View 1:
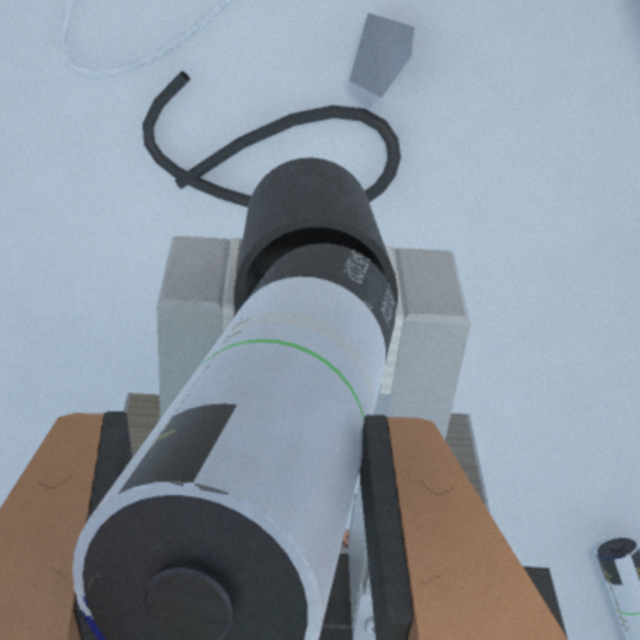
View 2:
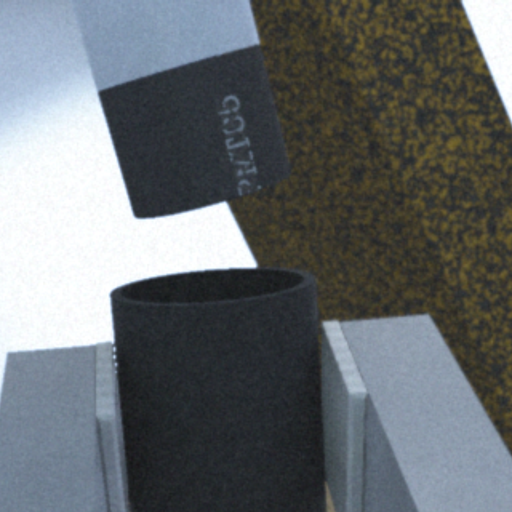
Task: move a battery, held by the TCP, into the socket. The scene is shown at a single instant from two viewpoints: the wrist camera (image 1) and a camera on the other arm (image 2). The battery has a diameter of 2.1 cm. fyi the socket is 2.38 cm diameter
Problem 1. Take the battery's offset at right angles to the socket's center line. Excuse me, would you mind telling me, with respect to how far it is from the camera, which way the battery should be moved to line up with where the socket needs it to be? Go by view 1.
Farther from the camera

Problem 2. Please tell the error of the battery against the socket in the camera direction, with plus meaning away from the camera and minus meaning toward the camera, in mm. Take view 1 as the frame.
-2 mm

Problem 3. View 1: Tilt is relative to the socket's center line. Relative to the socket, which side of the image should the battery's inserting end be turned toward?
Left

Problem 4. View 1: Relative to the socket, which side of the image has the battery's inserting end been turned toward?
Right

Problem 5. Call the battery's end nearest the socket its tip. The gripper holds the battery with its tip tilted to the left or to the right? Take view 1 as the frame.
The tip is tilted to the right.

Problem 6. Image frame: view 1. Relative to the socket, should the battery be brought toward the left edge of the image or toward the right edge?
It should be brought toward the left edge.

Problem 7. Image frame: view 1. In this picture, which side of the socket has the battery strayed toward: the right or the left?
It has strayed toward the right.

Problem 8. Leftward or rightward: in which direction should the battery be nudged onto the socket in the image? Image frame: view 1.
Leftward
